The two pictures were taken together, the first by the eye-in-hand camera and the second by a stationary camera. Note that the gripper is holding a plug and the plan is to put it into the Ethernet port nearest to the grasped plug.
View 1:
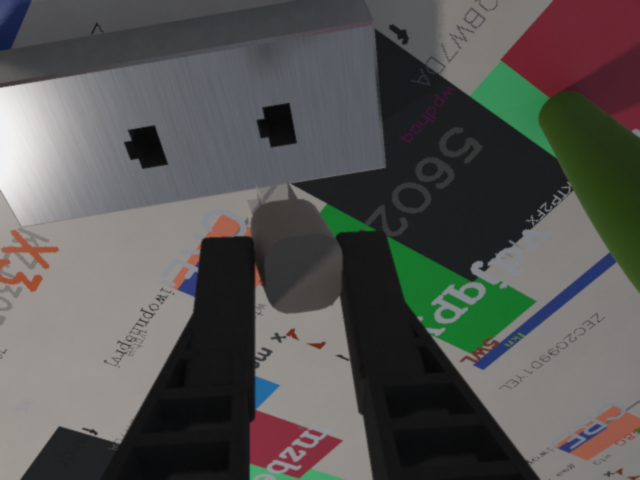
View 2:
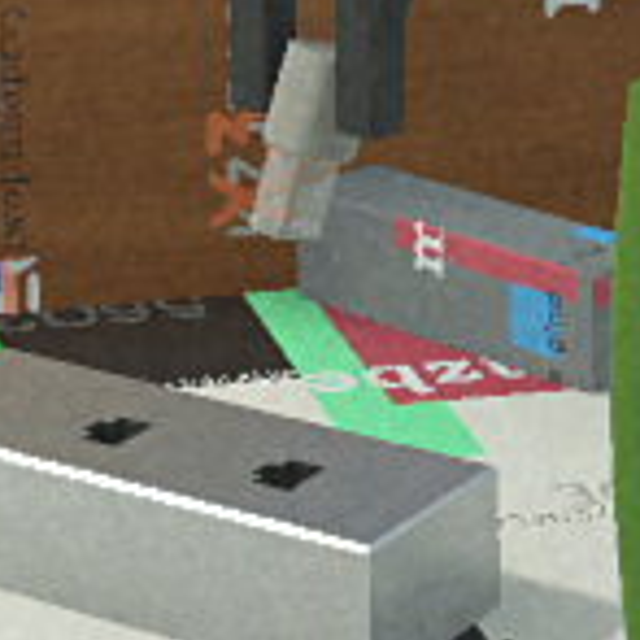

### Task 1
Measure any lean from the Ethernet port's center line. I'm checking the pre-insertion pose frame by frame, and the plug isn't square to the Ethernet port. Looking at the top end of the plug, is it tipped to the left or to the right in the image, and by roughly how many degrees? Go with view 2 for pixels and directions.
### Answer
To the right, about 16°

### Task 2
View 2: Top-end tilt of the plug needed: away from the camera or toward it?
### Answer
The top end needs tilting 6° toward the camera.

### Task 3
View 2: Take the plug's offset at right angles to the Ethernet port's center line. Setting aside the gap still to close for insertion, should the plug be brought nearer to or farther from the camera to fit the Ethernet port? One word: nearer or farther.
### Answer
nearer

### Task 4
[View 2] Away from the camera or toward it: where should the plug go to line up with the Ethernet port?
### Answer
Toward it
